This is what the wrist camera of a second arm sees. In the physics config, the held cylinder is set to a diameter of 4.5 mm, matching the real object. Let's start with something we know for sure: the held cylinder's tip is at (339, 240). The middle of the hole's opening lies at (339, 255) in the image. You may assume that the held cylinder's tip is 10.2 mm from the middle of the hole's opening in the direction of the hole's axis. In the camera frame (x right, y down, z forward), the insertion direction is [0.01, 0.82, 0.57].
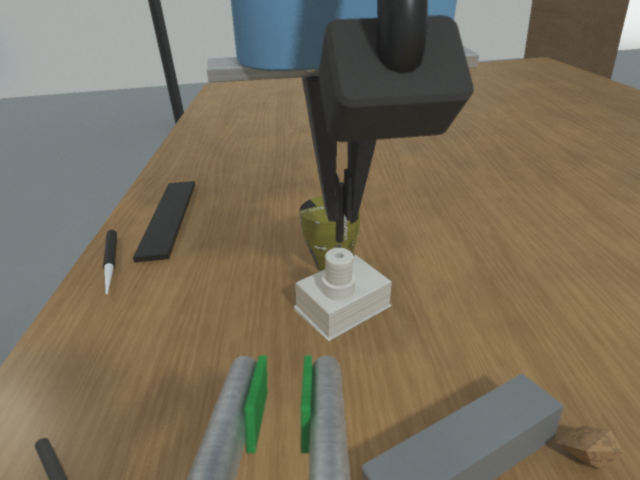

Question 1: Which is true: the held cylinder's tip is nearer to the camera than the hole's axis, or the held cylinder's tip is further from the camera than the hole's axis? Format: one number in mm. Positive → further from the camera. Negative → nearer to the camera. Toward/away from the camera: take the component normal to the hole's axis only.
0
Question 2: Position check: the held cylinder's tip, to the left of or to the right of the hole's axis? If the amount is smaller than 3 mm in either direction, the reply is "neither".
neither
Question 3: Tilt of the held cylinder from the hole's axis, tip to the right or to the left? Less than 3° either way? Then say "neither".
neither
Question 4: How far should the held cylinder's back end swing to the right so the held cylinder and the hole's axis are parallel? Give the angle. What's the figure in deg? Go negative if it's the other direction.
0
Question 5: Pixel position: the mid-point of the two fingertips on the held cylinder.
(340, 216)
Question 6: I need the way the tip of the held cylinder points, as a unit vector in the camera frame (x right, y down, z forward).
[0.01, 0.82, 0.57]
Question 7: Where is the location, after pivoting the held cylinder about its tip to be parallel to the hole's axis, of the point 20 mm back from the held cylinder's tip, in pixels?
(340, 210)
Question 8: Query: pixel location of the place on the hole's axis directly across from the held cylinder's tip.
(339, 240)
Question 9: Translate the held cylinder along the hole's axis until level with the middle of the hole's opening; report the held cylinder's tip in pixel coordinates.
(339, 255)
